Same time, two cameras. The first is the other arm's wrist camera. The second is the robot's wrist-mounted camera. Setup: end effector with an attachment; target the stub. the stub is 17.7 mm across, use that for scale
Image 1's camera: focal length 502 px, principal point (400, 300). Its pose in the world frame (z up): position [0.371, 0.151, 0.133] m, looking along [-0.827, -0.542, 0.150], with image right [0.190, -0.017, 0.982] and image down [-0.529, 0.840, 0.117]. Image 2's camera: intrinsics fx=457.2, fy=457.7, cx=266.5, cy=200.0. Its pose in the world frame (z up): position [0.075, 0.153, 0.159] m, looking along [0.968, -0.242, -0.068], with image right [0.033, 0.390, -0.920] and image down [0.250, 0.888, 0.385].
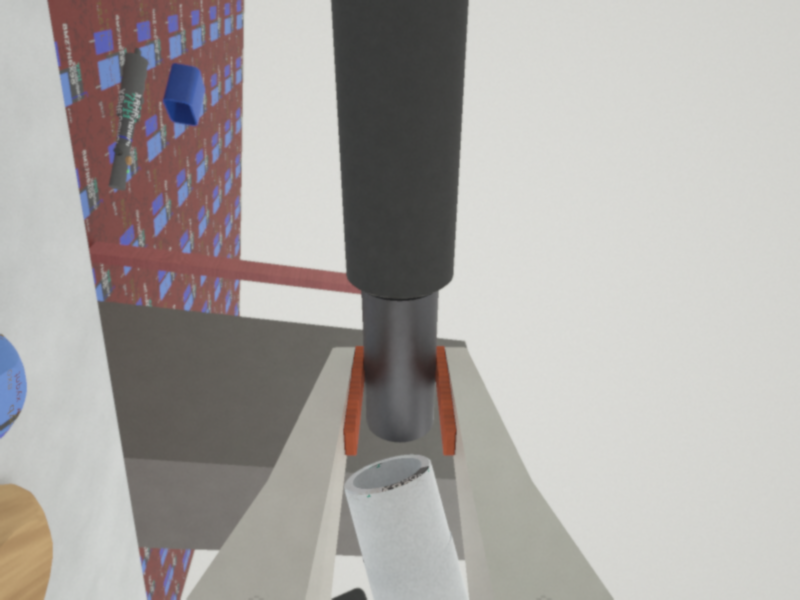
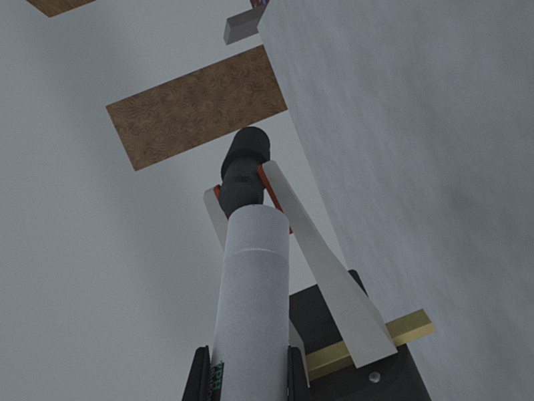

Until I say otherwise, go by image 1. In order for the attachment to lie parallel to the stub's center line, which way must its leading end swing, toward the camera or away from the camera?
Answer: toward

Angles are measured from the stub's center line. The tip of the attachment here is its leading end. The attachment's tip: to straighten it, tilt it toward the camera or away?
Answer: Toward, by 28°.

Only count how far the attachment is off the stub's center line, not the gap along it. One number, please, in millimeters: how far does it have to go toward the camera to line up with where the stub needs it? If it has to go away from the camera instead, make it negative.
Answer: -10 mm

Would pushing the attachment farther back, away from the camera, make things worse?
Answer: No

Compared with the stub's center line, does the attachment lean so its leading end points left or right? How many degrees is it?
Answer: left, 15 deg

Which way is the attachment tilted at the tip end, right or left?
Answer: Left

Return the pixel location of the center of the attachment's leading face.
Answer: (387, 472)

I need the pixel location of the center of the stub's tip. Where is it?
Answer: (400, 424)

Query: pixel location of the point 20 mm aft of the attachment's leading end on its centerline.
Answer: (407, 548)

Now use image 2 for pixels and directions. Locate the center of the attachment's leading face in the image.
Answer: (259, 224)

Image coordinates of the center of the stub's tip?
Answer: (240, 199)

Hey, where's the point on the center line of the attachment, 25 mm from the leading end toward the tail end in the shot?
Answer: (254, 281)

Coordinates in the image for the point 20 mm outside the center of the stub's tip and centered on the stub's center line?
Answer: (237, 216)

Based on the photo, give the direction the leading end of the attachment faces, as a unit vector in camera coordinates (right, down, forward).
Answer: [0.04, -0.74, 0.67]

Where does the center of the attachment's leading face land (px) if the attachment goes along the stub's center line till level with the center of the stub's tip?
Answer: (259, 218)

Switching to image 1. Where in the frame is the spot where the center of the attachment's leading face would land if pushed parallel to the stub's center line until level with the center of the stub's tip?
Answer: (386, 451)
